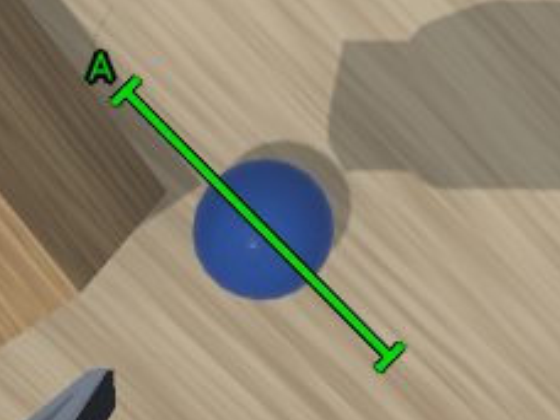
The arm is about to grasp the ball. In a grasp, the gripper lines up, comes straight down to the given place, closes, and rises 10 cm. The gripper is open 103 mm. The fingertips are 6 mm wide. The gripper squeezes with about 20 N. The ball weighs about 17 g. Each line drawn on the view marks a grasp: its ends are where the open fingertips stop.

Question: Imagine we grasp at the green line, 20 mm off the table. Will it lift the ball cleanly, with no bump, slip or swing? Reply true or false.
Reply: true
